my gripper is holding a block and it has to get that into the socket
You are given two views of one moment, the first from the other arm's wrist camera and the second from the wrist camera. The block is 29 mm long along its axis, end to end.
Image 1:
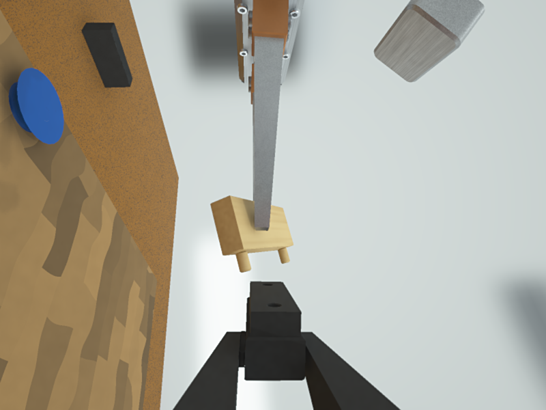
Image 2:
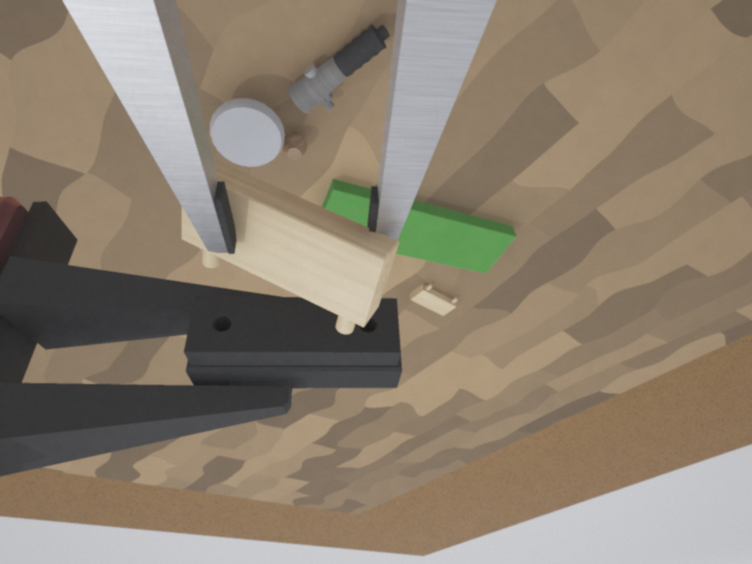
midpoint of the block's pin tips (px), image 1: (268, 266)
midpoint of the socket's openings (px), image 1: (270, 293)
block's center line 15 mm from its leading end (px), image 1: (260, 234)
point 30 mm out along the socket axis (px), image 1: (272, 228)
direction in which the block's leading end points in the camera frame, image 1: [0.27, 0.94, -0.22]
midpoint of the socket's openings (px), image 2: (296, 323)
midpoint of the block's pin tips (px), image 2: (275, 295)
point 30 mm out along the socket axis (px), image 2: (289, 263)
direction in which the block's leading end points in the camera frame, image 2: [-0.23, 0.76, 0.60]
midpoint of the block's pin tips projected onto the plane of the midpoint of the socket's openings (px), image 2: (279, 319)
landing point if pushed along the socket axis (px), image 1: (267, 295)
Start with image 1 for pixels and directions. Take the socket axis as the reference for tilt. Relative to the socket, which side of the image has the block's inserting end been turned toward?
Right
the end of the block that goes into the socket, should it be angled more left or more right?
left
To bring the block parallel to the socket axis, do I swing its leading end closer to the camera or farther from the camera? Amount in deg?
8.9° farther
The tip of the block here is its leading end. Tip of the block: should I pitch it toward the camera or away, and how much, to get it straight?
Away, 8.9°
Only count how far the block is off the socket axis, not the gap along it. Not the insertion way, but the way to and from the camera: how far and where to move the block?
5 mm farther from the camera
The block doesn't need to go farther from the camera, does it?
Yes, it does.
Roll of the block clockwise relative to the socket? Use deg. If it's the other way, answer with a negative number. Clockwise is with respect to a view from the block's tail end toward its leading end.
28.3
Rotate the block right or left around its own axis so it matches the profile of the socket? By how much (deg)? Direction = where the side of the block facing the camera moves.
28.3° right
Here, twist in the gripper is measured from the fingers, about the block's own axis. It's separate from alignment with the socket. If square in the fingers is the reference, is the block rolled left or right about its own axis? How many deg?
26.8° left
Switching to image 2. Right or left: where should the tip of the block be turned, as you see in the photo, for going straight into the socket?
right
